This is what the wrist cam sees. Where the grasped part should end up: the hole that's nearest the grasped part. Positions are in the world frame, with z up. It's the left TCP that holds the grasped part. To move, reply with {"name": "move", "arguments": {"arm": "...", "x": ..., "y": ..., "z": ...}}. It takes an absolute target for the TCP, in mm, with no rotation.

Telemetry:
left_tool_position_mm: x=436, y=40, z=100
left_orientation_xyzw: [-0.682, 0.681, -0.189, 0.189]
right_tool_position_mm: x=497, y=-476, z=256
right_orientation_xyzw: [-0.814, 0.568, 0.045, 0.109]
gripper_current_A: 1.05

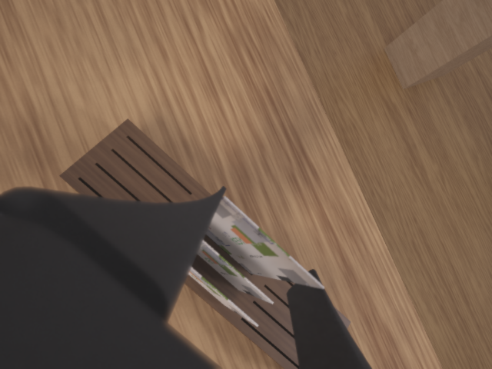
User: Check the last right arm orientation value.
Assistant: [-0.814, 0.568, 0.045, 0.109]

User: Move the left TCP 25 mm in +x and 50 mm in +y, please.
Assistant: {"name": "move", "arguments": {"arm": "left", "x": 461, "y": 90, "z": 100}}
